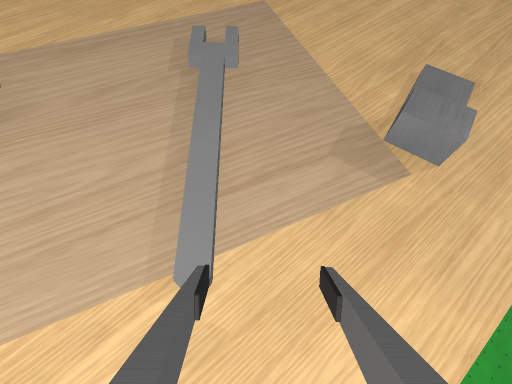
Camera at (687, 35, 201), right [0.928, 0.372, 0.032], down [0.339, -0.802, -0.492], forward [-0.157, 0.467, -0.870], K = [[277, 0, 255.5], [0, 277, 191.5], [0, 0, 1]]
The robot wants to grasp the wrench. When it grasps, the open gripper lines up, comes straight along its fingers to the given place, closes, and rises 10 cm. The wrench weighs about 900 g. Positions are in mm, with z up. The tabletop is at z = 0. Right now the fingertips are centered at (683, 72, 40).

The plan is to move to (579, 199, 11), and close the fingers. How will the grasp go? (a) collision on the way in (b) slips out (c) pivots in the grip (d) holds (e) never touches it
d

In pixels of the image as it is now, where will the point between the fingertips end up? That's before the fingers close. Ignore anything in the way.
(208, 112)

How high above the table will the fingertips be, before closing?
11 mm

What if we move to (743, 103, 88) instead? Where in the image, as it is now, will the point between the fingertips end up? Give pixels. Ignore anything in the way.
(425, 237)

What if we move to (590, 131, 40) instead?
(174, 149)

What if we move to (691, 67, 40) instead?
(275, 291)

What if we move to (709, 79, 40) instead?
(312, 282)
